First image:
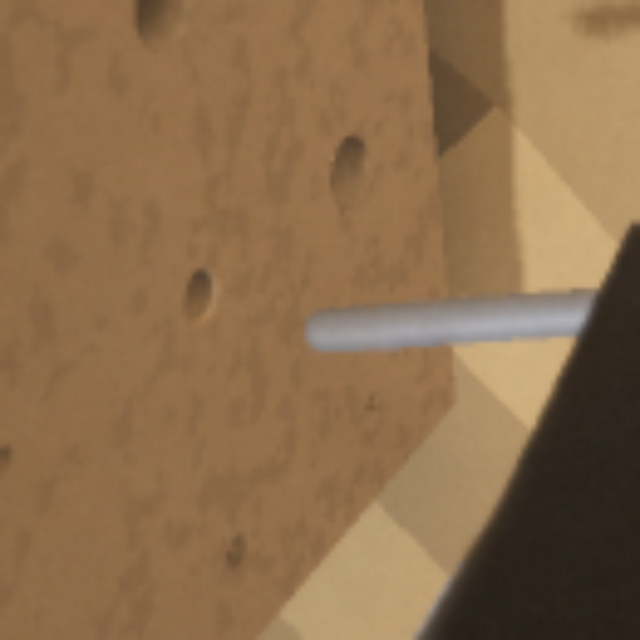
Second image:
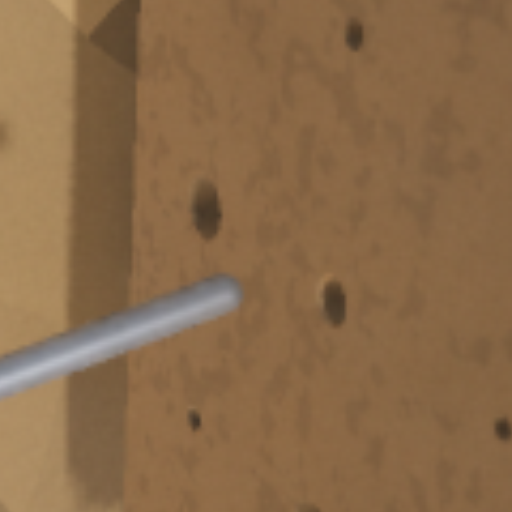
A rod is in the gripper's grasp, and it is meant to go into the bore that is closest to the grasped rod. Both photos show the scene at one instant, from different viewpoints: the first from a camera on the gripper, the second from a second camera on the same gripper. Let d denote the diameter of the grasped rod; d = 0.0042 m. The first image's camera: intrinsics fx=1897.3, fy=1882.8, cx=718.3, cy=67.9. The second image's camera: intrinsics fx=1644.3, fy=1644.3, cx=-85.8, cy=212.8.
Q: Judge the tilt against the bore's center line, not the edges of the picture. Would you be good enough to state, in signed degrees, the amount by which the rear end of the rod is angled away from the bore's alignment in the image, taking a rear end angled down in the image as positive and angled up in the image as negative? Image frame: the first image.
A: -11°
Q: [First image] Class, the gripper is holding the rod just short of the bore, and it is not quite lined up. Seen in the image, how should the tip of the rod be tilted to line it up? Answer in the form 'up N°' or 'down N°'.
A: up 11°
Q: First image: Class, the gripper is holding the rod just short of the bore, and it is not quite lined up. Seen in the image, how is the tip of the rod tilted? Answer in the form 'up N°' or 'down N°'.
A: down 11°
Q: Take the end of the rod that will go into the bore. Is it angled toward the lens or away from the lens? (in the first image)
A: Away from the lens
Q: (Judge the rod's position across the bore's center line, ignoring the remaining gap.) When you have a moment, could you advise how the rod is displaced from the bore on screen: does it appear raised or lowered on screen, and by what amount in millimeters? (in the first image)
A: Lowered, 1.8 mm
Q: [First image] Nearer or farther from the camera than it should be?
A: farther
